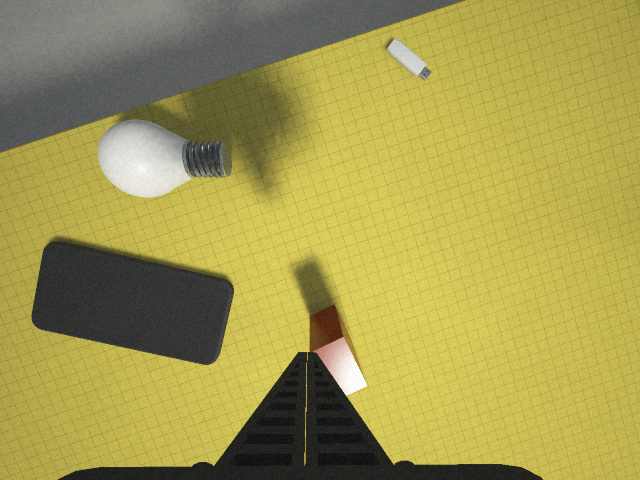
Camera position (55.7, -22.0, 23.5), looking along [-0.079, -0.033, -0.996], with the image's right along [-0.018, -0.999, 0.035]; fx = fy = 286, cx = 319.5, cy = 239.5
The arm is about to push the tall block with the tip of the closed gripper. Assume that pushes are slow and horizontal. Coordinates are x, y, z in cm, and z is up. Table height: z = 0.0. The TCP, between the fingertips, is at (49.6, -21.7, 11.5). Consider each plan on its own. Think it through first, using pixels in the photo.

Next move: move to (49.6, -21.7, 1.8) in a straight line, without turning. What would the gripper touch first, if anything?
Path of the gripper's tip: (307, 357) to (308, 296)
Height above the table: 11.5 cm to 1.8 cm
Nothing is in the way.
Answer: Nothing

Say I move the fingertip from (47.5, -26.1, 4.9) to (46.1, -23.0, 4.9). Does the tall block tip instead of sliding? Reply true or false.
Center of mass: (334, 345)
Path: (372, 338) to (328, 359)
The push is 4.9 cm up, and the edge of the base is 1.2 cm past the center of mass.
Tipping takes table friction over about 0.2, and most tables have more.
Answer: true
